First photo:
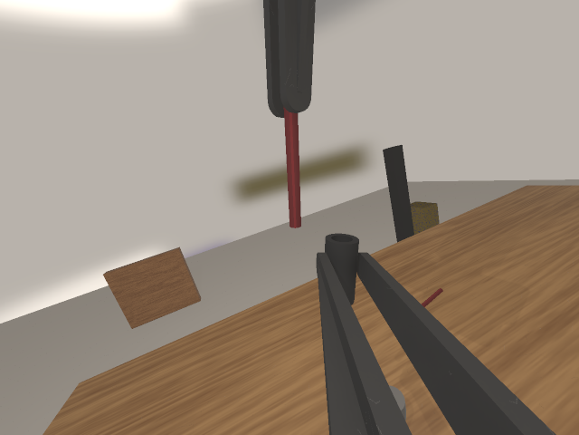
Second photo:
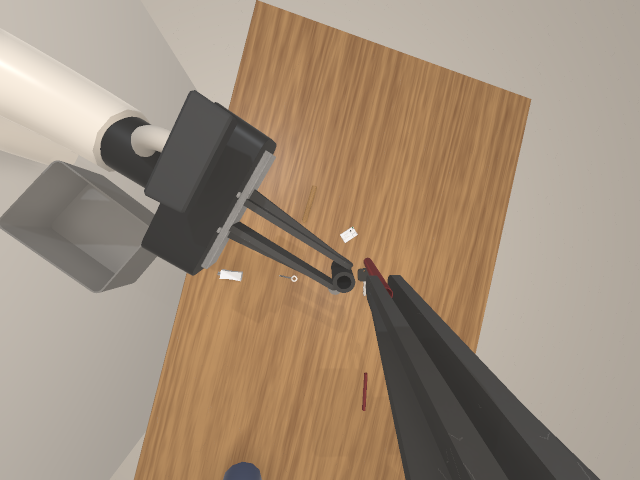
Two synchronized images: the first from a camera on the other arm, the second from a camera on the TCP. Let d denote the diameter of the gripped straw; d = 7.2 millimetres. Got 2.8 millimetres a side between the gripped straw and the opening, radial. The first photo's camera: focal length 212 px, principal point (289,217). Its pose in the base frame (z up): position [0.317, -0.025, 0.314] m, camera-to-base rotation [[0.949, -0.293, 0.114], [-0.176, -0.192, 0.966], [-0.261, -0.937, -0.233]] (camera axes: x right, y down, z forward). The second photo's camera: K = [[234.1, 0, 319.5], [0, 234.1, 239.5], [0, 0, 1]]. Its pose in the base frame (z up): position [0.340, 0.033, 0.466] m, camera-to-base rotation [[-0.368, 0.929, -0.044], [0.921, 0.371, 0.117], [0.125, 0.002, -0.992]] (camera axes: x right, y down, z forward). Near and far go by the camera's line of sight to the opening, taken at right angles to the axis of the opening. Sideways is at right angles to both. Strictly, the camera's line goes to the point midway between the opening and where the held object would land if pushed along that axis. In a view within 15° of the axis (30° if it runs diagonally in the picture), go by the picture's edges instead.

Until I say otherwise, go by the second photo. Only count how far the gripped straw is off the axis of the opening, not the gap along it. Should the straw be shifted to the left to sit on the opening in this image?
Yes

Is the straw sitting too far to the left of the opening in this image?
No

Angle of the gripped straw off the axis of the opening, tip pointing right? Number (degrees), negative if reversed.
1

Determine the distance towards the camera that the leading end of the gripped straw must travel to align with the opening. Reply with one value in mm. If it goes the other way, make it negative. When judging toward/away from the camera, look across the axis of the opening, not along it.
-13.2

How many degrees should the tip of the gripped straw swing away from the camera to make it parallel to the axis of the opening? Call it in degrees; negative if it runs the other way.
-7

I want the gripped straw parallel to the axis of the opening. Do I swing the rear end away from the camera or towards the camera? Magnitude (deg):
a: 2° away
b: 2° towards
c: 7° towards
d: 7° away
d
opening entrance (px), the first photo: (341,238)
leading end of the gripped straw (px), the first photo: (295,225)
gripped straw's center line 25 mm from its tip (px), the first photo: (293,185)
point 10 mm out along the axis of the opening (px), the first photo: (342,222)
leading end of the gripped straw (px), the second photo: (367,261)
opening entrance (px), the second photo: (344,282)
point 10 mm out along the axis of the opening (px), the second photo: (345,287)
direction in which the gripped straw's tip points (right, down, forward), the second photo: [0.08, -0.13, 0.99]
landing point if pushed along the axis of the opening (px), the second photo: (366,259)
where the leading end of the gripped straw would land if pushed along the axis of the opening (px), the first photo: (295,236)
